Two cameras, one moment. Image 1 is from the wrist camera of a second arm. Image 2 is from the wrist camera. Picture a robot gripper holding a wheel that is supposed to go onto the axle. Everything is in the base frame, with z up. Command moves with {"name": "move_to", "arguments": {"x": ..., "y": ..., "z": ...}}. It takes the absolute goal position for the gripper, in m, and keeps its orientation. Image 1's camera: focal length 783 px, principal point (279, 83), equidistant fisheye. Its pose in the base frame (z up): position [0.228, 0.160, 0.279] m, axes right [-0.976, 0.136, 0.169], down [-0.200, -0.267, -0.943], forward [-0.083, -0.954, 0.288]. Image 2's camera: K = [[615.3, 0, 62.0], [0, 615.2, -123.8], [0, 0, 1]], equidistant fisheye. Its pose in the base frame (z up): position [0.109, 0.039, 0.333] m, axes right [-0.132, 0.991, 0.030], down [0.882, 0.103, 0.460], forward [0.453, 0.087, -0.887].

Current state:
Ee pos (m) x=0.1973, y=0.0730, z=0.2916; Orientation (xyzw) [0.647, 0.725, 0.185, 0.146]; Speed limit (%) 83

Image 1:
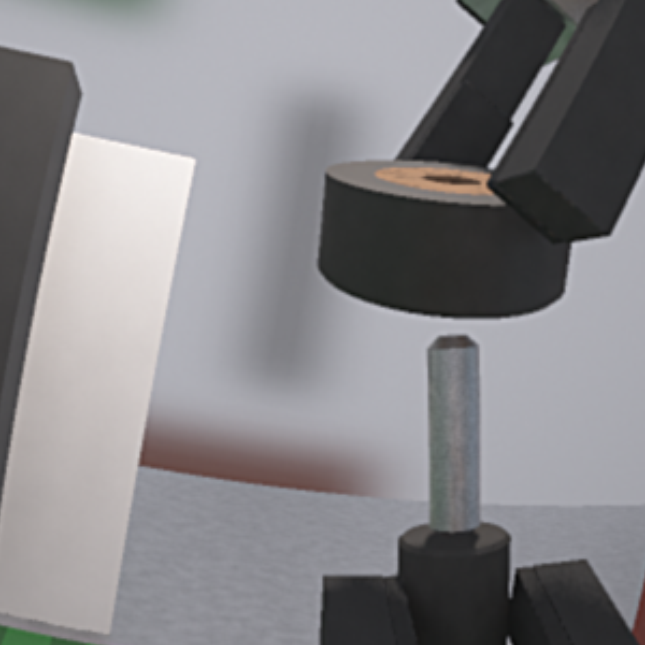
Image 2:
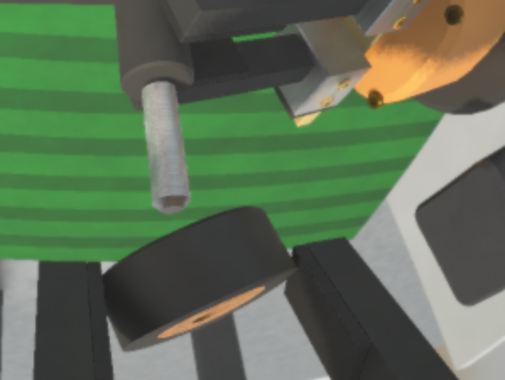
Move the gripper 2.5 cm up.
{"name": "move_to", "arguments": {"x": 0.1973, "y": 0.0730, "z": 0.3166}}
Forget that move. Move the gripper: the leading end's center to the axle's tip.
{"name": "move_to", "arguments": {"x": 0.1943, "y": 0.0717, "z": 0.2853}}
